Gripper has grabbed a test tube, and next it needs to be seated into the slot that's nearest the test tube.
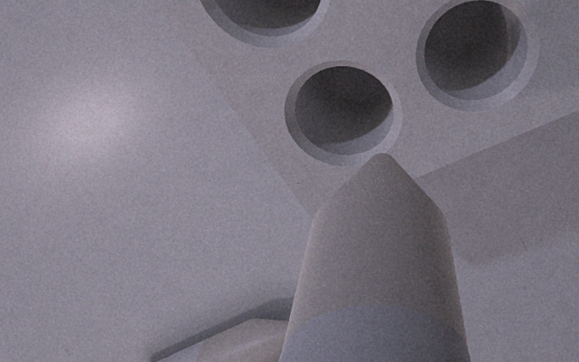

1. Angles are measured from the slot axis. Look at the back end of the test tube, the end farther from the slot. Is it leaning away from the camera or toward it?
Away
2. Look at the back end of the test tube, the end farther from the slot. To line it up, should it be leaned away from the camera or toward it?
Toward it
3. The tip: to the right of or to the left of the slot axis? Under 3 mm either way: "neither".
right
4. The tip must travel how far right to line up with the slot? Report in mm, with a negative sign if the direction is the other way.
-9.4
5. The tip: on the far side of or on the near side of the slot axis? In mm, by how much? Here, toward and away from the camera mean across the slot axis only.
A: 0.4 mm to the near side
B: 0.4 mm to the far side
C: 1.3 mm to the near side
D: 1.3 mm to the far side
D
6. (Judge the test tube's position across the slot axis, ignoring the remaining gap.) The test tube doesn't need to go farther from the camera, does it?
No, it doesn't.
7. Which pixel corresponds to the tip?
(382, 164)
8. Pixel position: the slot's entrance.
(343, 116)
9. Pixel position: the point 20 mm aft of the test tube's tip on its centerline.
(379, 239)
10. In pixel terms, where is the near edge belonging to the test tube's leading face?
(383, 153)
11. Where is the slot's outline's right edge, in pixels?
(393, 122)
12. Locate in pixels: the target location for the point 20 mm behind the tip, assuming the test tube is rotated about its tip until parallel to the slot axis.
(380, 233)
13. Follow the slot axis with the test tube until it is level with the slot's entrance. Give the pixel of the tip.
(383, 126)
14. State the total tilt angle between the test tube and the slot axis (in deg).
3.5
